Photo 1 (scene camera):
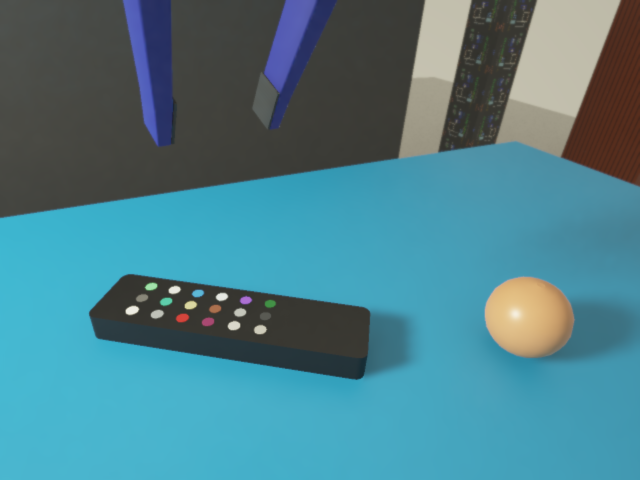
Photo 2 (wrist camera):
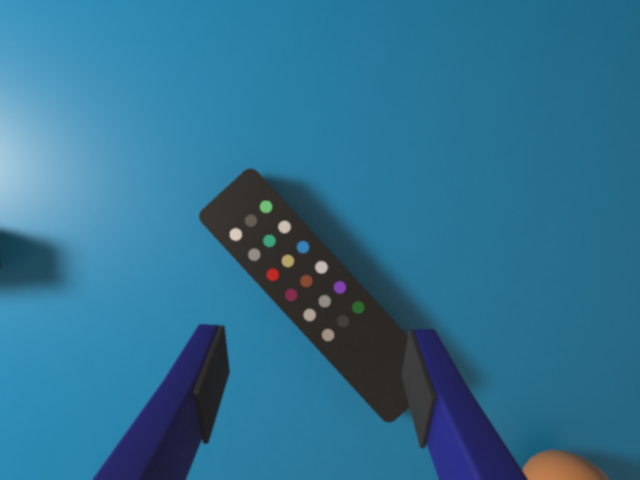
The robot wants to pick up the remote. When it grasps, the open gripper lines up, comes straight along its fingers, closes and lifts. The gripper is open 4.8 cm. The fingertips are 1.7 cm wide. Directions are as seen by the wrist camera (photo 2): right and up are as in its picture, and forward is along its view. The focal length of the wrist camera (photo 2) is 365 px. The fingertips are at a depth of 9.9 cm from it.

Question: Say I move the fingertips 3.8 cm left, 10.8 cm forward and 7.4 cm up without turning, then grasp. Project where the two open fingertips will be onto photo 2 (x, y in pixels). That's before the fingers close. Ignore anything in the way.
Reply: [208, 161] and [293, 162]

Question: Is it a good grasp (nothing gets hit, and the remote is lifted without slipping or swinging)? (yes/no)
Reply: no

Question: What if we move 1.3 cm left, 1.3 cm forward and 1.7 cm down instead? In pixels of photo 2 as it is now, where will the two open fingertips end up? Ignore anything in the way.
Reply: [196, 390] and [353, 393]

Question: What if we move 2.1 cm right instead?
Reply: [305, 349] and [482, 352]

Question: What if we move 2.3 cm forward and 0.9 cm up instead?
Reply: [244, 302] and [389, 305]
